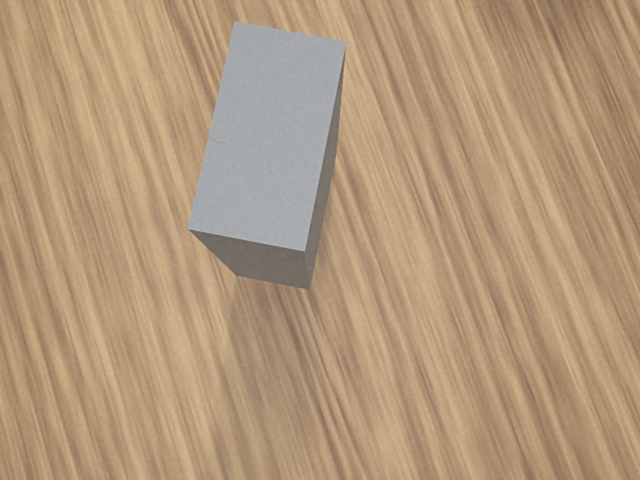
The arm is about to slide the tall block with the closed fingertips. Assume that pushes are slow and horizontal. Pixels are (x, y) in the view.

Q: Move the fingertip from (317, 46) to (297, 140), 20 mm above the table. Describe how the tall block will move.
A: It slides along with almost no turn.
